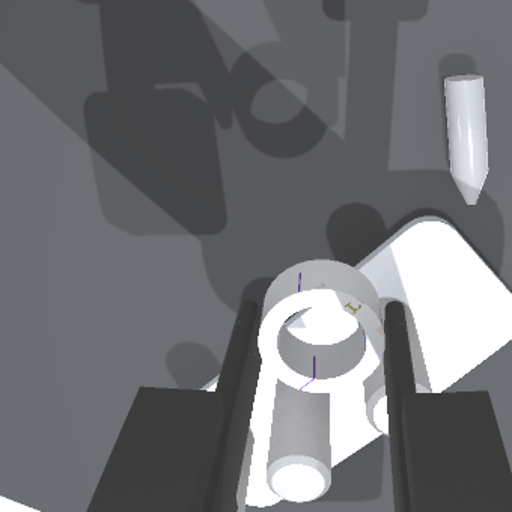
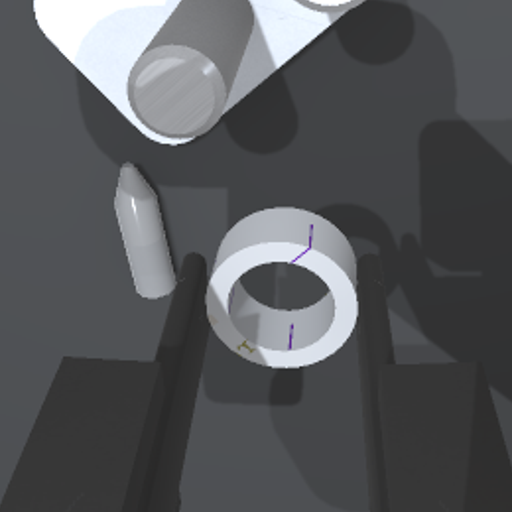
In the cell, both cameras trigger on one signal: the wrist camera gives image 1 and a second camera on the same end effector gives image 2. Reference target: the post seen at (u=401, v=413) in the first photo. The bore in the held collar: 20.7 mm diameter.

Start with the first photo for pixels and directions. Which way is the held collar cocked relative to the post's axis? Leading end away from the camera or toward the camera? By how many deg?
toward, 3.8°

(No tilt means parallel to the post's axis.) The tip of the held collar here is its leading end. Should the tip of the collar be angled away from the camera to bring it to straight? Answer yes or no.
yes

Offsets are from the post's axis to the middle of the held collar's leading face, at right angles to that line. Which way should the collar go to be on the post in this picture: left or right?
right

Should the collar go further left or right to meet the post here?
right

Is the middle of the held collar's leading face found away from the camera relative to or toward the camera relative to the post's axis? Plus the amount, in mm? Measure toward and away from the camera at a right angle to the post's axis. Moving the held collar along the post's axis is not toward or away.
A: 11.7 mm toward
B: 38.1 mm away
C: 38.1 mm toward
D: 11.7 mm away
C

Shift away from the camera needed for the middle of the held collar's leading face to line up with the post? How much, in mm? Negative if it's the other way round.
38.1
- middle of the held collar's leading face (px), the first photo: (321, 310)
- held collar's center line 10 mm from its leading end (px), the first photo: (321, 333)
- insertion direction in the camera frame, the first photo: [-0.03, -0.27, 0.96]
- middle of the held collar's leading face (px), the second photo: (286, 269)
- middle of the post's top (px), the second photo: (173, 96)
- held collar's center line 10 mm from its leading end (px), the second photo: (282, 295)
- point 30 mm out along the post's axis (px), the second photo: (137, 167)
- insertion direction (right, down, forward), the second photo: [0.03, -0.38, 0.93]
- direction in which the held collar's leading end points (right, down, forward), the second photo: [0.03, -0.31, 0.95]
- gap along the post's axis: 4.7 mm
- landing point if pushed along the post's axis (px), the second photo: (287, 257)
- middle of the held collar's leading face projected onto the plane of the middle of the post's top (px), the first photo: (322, 302)
